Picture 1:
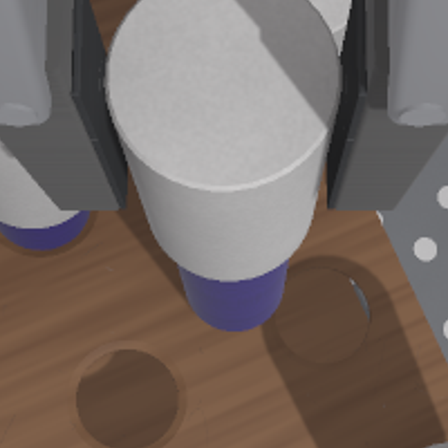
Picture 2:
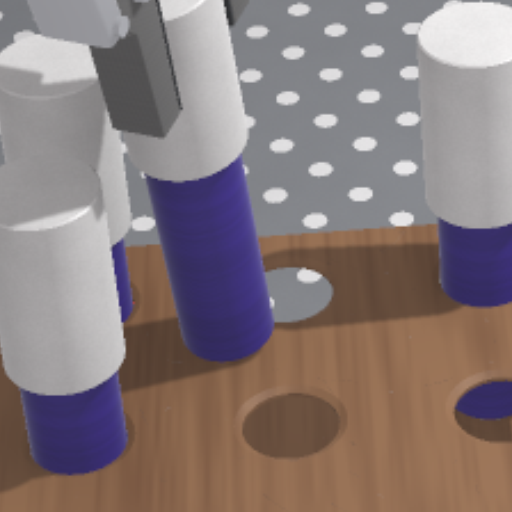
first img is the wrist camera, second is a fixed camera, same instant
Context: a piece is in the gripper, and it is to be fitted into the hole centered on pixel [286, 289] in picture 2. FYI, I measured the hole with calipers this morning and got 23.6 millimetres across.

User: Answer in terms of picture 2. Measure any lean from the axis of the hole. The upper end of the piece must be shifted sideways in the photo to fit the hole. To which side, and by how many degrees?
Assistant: Right, 4°

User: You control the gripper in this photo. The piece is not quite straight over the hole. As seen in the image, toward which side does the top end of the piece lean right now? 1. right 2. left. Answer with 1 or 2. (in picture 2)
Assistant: 2

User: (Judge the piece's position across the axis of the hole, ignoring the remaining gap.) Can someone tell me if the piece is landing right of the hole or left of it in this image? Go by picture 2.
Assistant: It's landing left of it.

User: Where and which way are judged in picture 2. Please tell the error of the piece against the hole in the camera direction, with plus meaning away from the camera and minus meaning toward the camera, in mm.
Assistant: -16.5 mm

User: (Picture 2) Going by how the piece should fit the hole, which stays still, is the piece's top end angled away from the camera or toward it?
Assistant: The top end is angled 7 degrees toward the camera.
